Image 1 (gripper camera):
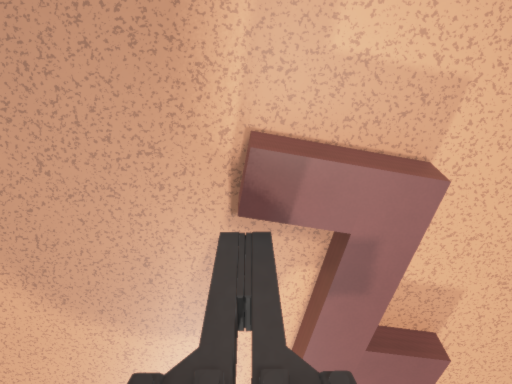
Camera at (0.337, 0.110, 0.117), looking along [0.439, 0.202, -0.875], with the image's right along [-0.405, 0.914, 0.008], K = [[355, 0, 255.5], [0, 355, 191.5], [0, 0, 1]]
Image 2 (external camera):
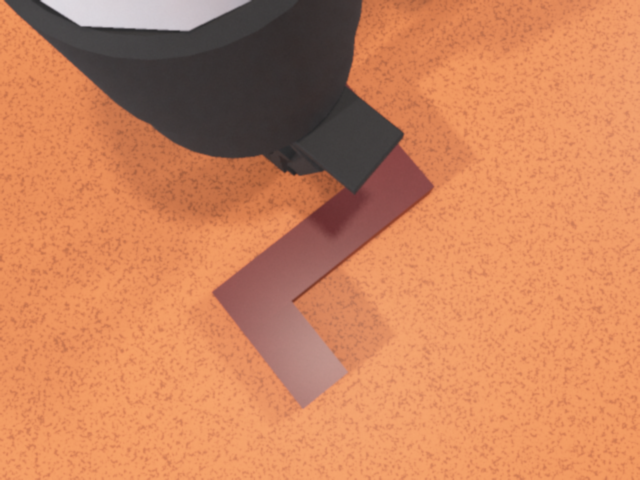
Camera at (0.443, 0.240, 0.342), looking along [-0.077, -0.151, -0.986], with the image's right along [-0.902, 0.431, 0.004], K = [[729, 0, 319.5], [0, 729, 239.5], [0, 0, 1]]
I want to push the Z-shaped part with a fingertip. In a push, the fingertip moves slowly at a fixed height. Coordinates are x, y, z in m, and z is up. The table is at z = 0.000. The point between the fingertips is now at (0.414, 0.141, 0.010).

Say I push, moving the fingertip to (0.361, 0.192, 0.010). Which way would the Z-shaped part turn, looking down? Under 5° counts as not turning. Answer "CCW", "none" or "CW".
CW

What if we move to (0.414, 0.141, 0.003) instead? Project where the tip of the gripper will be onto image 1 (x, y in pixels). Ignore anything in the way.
(246, 237)
